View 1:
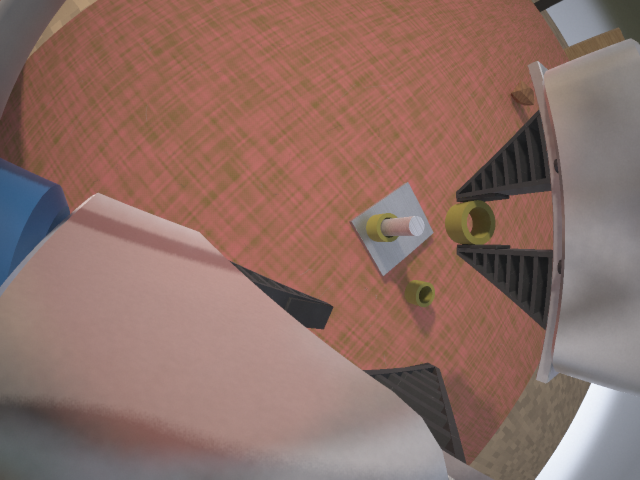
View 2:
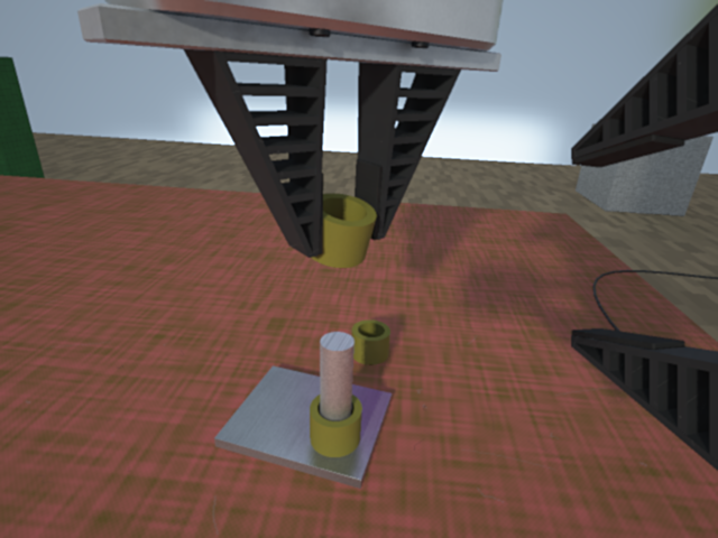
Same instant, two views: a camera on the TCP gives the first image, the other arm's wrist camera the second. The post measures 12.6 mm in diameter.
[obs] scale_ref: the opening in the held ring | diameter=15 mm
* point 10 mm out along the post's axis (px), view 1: (427, 225)
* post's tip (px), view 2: (337, 341)
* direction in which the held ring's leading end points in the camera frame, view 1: [-0.12, -0.01, 0.99]
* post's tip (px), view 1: (416, 226)
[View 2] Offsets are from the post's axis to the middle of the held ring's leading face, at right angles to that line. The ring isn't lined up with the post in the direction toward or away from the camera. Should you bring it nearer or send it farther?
Nearer
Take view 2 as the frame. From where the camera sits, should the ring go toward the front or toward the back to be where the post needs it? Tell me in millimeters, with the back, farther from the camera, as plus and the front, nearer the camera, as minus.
-2 mm
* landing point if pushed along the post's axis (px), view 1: (419, 225)
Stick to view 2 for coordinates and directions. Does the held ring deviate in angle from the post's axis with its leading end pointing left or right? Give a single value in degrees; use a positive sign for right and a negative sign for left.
-9.5
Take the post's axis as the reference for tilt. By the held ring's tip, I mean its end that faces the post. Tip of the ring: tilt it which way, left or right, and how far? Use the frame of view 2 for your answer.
9.5° to the right
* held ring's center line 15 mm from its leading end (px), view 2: (343, 211)
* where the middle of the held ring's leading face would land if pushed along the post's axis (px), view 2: (333, 338)
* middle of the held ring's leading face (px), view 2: (335, 250)
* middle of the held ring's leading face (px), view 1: (461, 223)
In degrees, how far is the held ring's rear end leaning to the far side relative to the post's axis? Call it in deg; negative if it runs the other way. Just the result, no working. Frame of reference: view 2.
-11.4
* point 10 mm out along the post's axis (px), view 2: (337, 318)
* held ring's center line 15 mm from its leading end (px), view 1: (477, 222)
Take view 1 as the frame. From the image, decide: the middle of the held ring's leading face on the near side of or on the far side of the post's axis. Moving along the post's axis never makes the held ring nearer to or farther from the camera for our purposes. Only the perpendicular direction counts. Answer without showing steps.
far side
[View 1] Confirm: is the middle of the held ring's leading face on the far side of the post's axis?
yes
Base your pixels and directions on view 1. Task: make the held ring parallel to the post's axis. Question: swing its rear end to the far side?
yes
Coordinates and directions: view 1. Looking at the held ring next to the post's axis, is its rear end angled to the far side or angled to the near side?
near side
